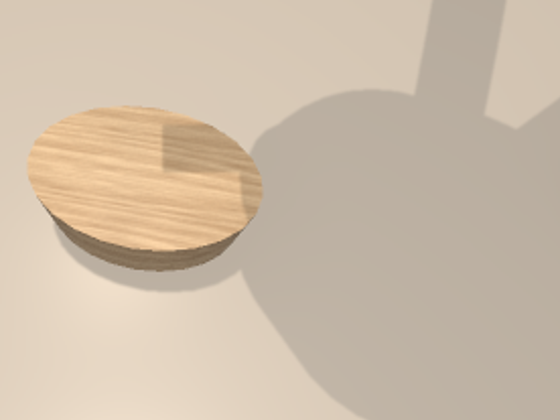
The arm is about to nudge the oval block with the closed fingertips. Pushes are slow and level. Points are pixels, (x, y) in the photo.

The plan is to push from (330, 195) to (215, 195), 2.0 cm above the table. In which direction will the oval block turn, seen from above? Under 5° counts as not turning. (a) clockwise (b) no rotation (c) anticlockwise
b
